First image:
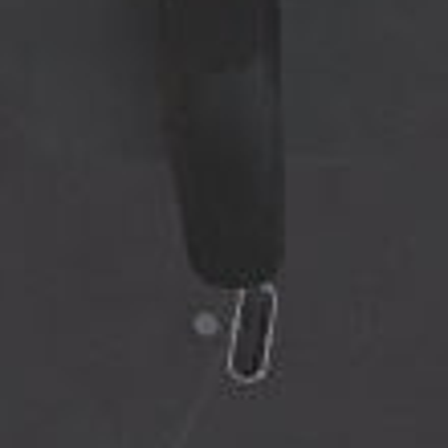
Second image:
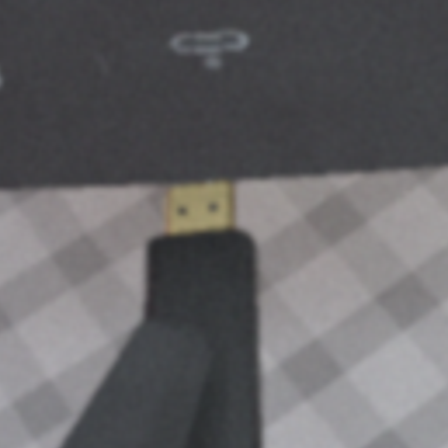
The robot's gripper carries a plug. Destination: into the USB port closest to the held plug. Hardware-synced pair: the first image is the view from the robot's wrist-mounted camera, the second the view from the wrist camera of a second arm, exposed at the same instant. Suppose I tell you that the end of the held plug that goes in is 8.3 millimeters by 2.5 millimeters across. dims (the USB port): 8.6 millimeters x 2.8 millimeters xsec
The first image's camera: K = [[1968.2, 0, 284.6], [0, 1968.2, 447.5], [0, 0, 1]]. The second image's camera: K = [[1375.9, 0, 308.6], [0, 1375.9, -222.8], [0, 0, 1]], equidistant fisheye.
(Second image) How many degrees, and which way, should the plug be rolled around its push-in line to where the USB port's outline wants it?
8.6° clockwise.

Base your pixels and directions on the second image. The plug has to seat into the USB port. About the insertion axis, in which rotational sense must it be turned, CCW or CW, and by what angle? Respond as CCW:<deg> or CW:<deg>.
CW:8.6

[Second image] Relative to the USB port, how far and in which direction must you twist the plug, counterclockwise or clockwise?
Twist it 8.6° clockwise.

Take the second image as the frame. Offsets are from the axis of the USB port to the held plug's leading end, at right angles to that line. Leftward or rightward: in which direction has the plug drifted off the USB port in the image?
Leftward

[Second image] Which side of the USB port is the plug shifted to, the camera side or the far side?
The far side, 1 mm.

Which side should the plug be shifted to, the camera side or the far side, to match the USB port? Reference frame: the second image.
The camera side, 1 mm.
